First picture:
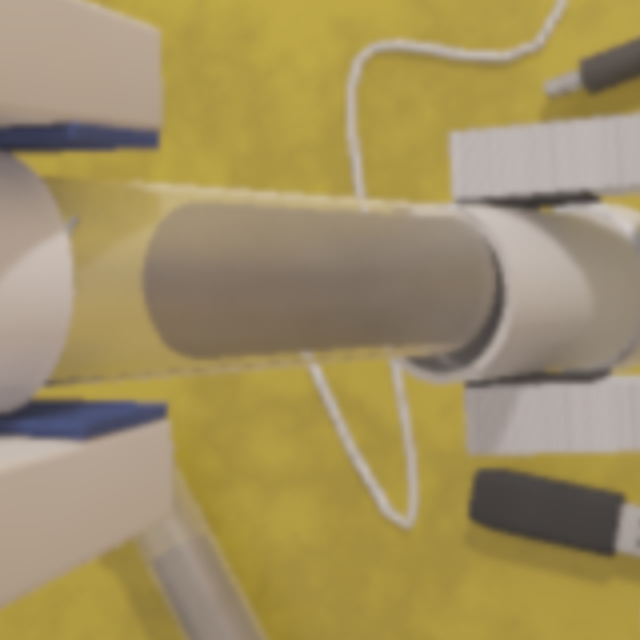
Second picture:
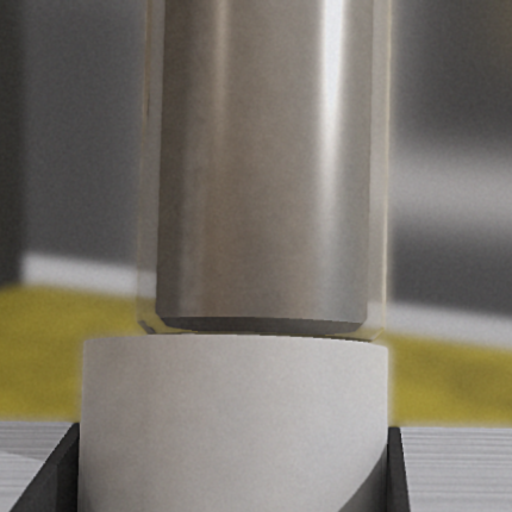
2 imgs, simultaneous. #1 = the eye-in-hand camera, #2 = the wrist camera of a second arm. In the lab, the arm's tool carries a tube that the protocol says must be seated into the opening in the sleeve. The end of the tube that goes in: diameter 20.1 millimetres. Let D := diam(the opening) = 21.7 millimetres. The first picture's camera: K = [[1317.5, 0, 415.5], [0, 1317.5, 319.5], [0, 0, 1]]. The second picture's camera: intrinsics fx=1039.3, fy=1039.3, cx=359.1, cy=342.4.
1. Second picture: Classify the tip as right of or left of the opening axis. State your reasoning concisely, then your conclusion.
Tip at [261, 338], opening at [238, 346]
Gap along the axis ≈ 0.6 mm
Pushed straight in, it lands at [261, 346]
Its miss has a component of 23.5 px right
Scale that way ≈ 12.44 px/mm
Offset = 23.5 / 12.44 = 1.9 mm
Final answer: right
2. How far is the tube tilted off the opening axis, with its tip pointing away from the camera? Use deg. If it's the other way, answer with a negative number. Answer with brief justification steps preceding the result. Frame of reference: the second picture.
Tip at [261, 338]
20 mm back along its center line: [268, 94]
If it were straight, that would be at [266, 95]
The difference has a component of 1.3 px closer to the camera
At about 3.71 px/mm, that's 1.3 / 3.71 = 0.4 mm
Its back end leans asin(0.4 / 20) = 1° that way, so its tip points farther from the camera
Final answer: 1
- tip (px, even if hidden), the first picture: [437, 279]
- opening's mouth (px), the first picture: [438, 294]
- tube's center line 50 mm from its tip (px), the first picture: [163, 281]
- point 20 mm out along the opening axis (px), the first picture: [344, 297]
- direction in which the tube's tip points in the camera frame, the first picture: [0.59, -0.03, 0.81]
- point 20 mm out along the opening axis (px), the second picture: [243, 103]
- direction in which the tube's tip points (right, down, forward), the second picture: [-0.02, 1.00, -0.05]
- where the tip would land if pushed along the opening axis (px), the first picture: [439, 279]
